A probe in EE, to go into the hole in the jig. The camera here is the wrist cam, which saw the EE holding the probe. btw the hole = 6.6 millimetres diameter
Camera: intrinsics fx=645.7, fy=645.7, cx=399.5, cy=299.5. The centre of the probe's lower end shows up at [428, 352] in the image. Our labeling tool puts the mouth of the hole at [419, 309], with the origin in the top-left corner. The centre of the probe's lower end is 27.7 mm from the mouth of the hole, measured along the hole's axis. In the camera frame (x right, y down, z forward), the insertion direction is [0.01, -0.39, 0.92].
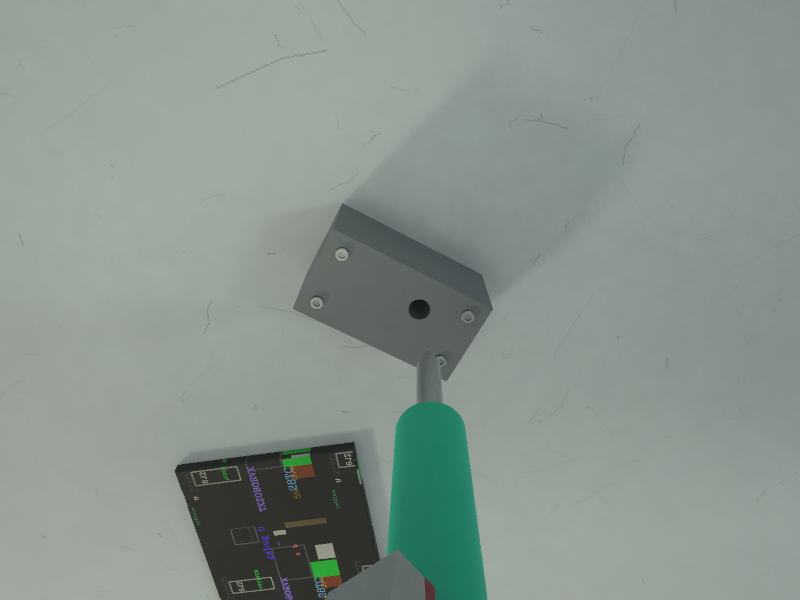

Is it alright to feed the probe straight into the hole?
No. Swing the probe's tail end 4 degrees further from the camera, pivoting on its tip. Move the probe 2 mm to the left. Then slide it straight in.

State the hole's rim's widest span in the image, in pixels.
22 px

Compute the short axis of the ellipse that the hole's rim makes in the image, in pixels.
20 px

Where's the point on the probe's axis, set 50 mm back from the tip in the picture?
[431, 459]

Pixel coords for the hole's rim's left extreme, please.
[408, 310]

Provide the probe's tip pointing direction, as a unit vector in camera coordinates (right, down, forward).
[0.03, -0.32, 0.95]

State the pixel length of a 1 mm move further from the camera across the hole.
3.1

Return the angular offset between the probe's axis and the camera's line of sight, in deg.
23 degrees
